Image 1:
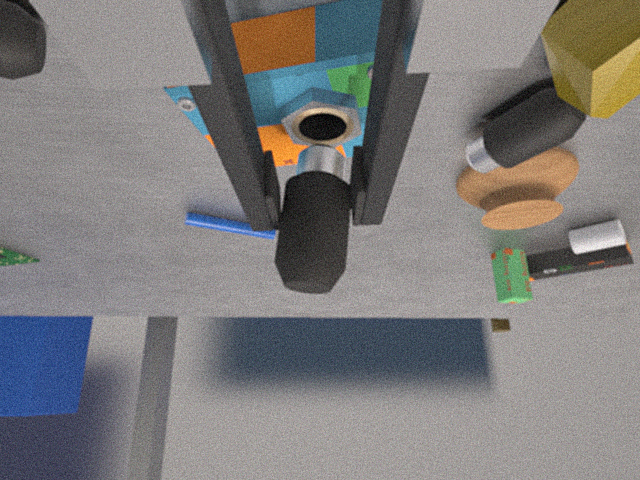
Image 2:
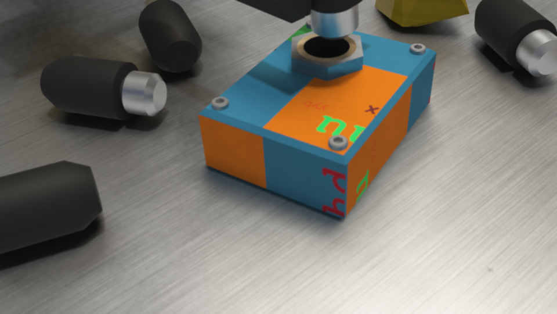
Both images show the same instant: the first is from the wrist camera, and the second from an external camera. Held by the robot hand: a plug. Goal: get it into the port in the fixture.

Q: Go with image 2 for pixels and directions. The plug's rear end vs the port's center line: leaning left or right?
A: Left
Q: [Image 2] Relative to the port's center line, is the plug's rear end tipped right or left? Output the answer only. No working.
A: Left
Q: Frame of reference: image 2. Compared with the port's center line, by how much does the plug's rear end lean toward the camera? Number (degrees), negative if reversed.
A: 4
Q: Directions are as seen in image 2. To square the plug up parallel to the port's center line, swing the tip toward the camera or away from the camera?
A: Toward
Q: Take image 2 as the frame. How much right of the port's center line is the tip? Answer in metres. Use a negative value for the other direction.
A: 0.0030
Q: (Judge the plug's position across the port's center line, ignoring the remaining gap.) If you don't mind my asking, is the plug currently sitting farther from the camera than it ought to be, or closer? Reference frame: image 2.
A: closer
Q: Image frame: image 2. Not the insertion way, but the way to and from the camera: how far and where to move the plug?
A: 2.7 mm farther from the camera
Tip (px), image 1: (322, 153)
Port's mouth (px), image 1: (322, 127)
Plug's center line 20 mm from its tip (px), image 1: (316, 205)
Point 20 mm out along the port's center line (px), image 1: (323, 179)
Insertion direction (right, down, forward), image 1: [-0.01, -0.94, 0.34]
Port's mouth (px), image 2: (326, 46)
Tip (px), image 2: (335, 30)
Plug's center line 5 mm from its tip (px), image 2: (334, 17)
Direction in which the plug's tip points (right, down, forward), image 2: [0.13, 0.72, 0.68]
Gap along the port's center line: 0.0077 m
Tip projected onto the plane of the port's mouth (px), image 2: (335, 50)
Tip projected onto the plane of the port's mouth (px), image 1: (322, 134)
